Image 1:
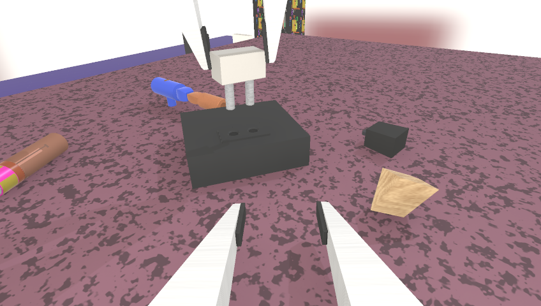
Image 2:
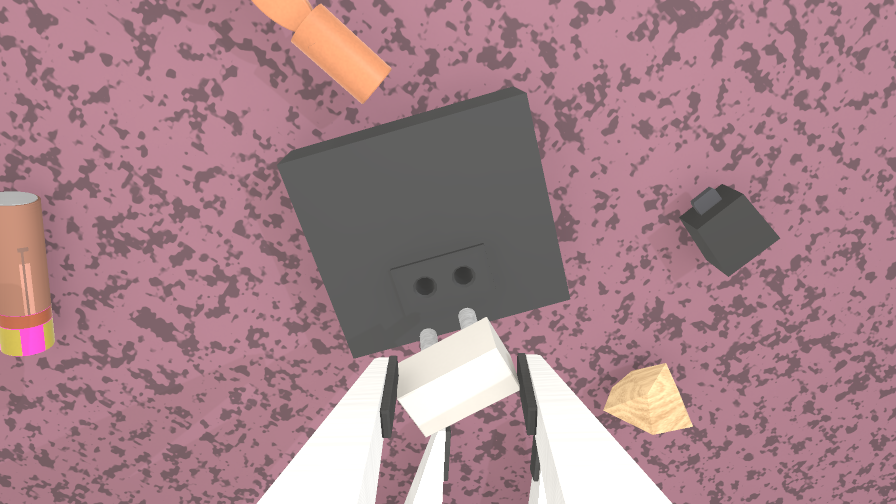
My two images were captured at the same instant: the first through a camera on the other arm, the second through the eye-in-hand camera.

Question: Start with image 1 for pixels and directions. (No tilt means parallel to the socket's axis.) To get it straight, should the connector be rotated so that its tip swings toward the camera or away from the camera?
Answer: Toward the camera
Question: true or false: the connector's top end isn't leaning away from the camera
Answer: true
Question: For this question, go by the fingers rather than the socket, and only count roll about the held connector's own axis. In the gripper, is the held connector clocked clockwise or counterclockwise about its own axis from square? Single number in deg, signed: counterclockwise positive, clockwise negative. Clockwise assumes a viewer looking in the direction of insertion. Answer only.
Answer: +27
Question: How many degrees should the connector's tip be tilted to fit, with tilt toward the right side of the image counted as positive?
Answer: 2°
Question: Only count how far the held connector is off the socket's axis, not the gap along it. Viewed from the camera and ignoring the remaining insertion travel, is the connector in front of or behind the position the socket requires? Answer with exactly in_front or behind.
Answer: in_front
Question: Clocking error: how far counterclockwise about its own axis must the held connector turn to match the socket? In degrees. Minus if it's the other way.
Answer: -14
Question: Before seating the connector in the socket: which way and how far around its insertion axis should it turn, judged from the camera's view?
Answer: clockwise 14°
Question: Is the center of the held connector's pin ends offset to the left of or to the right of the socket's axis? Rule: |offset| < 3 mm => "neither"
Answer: neither
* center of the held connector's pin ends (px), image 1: [240, 106]
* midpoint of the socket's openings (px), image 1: [243, 131]
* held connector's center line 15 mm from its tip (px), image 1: [239, 79]
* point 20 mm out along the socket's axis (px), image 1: [240, 99]
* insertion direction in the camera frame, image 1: [0.02, 0.87, 0.49]
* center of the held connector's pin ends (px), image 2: [447, 325]
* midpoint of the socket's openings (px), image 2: [444, 282]
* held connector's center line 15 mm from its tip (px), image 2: [453, 357]
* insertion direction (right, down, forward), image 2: [-0.07, -0.36, 0.93]
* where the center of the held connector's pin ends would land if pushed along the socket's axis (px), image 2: [443, 296]
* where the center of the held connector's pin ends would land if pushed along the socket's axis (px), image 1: [242, 135]
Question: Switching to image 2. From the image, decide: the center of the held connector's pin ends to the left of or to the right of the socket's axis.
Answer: left
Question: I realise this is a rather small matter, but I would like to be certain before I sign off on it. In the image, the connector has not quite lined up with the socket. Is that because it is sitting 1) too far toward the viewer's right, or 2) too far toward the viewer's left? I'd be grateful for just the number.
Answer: 2
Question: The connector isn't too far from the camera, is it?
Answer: Yes, it is.
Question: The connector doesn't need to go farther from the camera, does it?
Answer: No, it doesn't.
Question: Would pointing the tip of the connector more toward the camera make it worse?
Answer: Yes
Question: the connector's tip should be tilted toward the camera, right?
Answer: no
